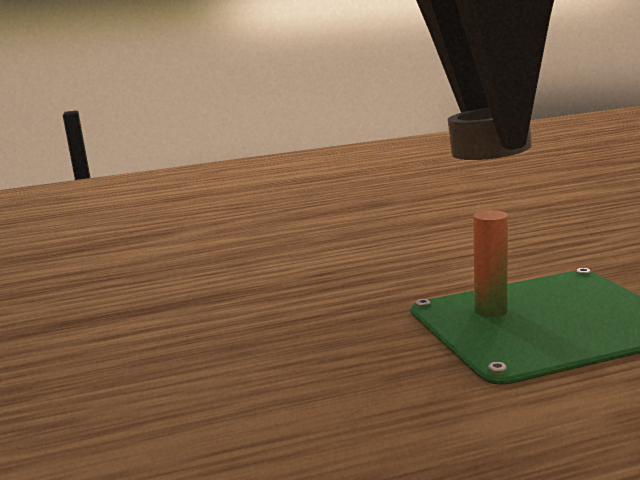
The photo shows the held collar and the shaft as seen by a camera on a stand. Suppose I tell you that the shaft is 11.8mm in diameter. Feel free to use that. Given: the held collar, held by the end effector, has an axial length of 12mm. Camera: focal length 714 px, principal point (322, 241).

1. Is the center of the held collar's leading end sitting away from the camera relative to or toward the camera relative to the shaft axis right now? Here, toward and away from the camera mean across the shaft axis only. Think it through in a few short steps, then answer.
Lower end at (491, 150), shaft at (490, 215)
Gap along the axis ≈ 23.5 mm
Pushed straight on, it lands at (491, 217)
Its miss has a component of 1.9 px toward the camera
Scale that way ≈ 0.82 px/mm
Offset = 1.9 / 0.82 = 2.3 mm
So: toward
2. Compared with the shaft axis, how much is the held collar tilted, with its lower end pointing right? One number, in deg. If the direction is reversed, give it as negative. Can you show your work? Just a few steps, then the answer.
Lower end at (491, 150)
10 mm back along its center line: (488, 121)
If it were straight, that would be at (491, 120)
The difference has a component of 2.7 px left
At about 3.08 px/mm, that's 2.7 / 3.08 = 0.9 mm
Its tail end leans asin(0.9 / 10) = 5° that way, so its lower end points right
So: +5
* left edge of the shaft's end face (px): (473, 215)
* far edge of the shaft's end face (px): (490, 210)
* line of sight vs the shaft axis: 73 degrees
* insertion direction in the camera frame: [0.08, 0.95, 0.31]
